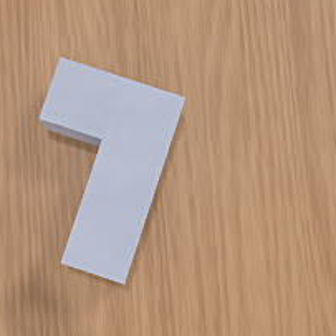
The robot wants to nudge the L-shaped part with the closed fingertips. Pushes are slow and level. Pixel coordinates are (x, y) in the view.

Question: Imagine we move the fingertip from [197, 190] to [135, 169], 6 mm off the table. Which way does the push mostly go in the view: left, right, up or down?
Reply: left

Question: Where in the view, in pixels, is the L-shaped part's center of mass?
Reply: [113, 162]

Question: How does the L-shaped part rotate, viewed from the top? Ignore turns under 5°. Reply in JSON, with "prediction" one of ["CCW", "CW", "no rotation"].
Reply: {"prediction": "no rotation"}
